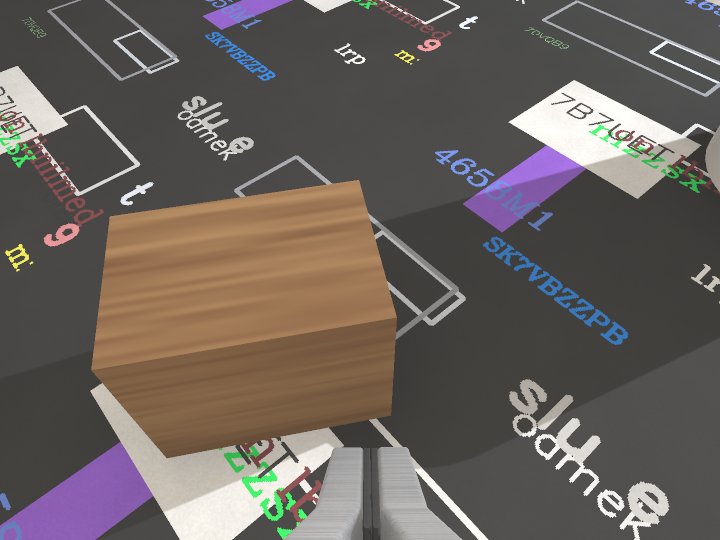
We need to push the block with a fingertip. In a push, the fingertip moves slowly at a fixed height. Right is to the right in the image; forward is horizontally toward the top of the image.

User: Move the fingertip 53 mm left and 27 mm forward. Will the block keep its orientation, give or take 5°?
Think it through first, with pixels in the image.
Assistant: The push goes from [370, 474] to [182, 377].
In the image, it goes mostly left.
The center of mass is at [260, 323].
The push's line passes below the center of mass.
Pushing left, below the center of mass, turns it clockwise.
Answer: No.
